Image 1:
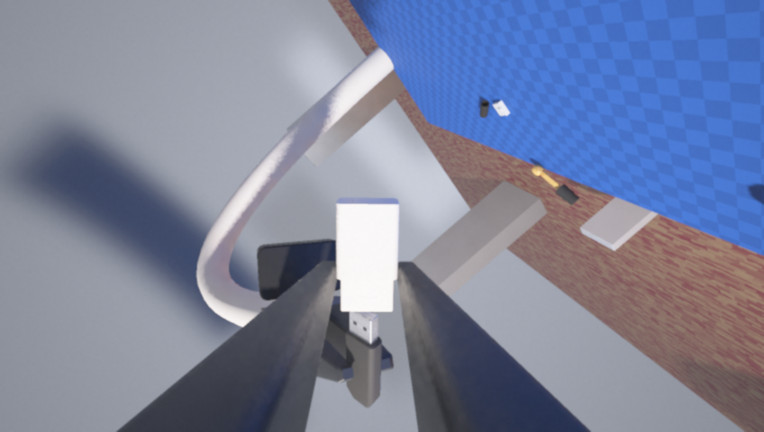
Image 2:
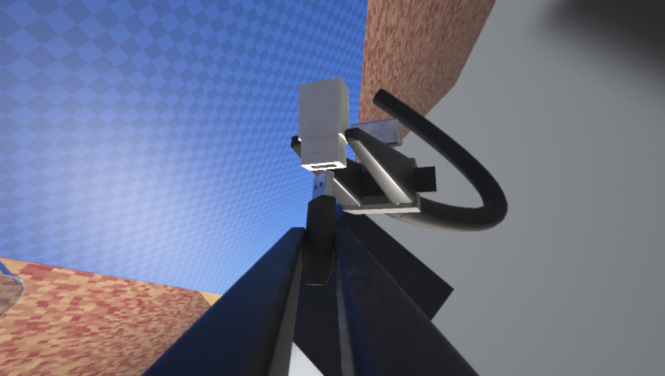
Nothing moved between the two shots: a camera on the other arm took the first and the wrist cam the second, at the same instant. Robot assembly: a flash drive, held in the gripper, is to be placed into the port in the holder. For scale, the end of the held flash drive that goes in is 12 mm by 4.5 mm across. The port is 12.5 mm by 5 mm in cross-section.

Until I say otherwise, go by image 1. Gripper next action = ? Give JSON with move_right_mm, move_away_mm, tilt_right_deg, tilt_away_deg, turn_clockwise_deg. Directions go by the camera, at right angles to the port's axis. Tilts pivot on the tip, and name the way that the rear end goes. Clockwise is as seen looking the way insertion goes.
{"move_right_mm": 1.4, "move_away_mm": -3.9, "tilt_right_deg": 0, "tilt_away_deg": -10, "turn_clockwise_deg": 40}
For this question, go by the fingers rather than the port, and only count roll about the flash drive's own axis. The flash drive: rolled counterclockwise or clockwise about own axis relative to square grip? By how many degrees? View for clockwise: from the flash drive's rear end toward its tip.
28 degrees clockwise
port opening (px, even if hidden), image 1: (367, 303)
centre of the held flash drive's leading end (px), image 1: (363, 311)
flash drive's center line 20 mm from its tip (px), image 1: (363, 350)
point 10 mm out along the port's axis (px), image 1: (367, 327)
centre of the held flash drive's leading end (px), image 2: (323, 175)
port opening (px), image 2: (323, 166)
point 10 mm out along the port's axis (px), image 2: (323, 186)
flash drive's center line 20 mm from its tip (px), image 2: (320, 217)
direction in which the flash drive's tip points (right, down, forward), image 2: [0.06, -0.93, 0.35]
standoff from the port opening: 5 mm
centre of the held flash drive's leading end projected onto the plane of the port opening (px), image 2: (323, 164)
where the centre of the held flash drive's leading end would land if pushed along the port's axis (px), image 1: (363, 299)
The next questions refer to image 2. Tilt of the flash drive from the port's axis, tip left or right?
right
